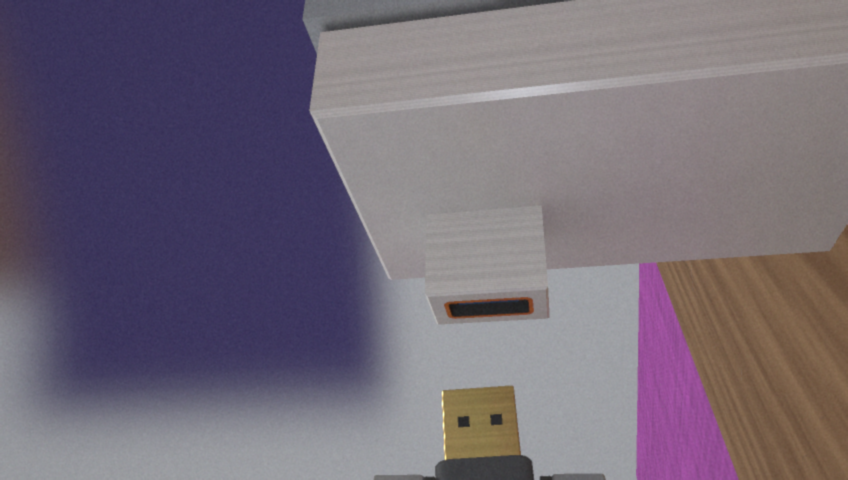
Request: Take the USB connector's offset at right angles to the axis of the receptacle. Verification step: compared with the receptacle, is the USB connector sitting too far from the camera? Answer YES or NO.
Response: YES

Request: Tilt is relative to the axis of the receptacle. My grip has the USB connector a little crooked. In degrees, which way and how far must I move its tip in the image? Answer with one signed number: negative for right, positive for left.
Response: -3°

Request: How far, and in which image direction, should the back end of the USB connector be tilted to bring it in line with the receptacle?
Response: 3° to the left

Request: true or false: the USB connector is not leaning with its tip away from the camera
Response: false

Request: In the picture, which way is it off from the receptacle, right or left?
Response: left

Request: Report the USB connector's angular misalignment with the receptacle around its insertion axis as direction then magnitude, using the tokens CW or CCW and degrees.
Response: CW 3
